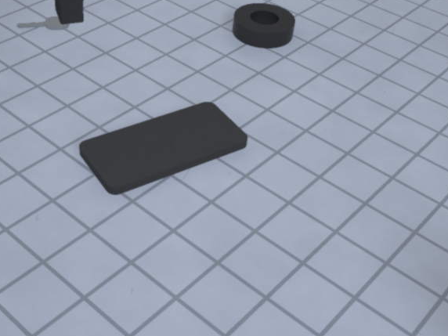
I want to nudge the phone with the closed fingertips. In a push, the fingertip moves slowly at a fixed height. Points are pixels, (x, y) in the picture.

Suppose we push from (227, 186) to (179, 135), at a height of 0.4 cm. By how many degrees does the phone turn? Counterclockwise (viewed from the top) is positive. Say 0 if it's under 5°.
29
